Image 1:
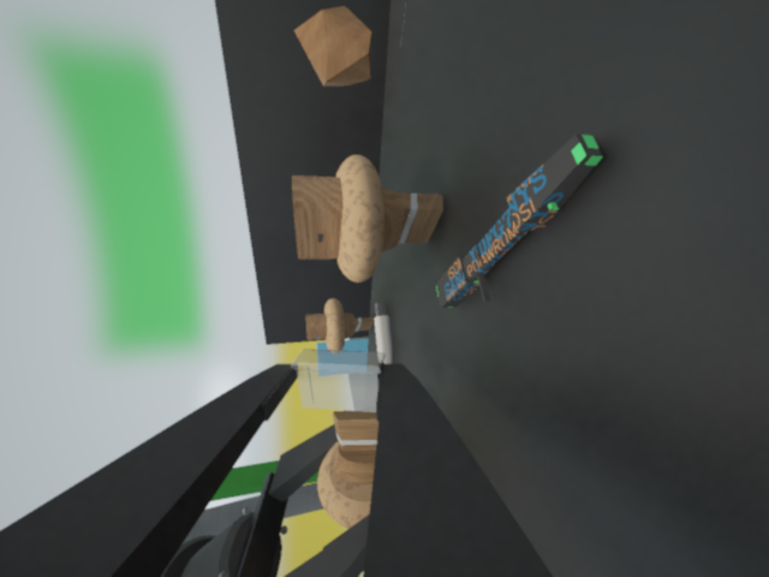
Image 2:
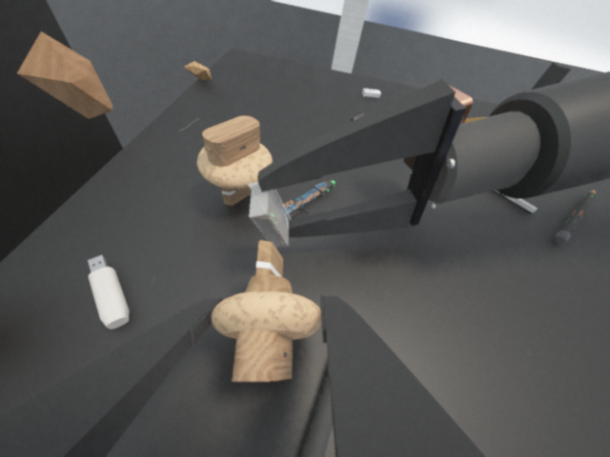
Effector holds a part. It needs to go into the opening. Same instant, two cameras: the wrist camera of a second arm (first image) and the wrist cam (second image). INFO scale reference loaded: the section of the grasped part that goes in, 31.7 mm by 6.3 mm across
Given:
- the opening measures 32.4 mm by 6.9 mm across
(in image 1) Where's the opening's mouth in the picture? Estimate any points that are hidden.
[343, 403]
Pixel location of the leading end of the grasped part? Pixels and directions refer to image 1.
[363, 414]
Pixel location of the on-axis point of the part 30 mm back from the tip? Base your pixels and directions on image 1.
[370, 459]
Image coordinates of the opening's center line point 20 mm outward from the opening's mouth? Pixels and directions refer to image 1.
[346, 436]
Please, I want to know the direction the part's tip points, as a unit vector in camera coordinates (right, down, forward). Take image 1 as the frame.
[-0.11, -0.91, -0.40]
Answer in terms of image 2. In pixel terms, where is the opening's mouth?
[270, 233]
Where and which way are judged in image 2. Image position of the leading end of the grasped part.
[272, 251]
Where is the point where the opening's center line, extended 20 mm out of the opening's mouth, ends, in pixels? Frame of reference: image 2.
[269, 263]
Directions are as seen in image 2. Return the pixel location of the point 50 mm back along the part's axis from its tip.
[267, 341]
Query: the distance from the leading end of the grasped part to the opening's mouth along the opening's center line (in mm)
7.4 mm
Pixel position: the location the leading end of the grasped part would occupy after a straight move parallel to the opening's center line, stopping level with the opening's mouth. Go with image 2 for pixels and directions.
[273, 240]
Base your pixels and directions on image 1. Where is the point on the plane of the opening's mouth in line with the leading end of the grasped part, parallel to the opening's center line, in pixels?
[362, 401]
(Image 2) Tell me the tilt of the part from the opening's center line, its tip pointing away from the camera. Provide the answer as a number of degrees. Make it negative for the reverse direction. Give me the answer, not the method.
-4
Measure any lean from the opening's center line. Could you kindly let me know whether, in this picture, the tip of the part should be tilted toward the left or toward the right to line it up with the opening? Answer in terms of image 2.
The tip should be tilted toward the left.
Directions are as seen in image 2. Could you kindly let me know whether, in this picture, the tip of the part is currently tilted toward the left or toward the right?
The tip is tilted toward the right.
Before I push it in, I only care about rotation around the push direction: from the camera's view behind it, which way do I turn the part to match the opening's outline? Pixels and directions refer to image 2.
Counterclockwise
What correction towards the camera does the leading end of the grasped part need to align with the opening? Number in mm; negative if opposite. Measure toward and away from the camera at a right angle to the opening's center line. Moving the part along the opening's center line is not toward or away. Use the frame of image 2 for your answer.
8.5
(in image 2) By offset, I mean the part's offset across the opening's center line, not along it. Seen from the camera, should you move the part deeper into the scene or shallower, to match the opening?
Shallower
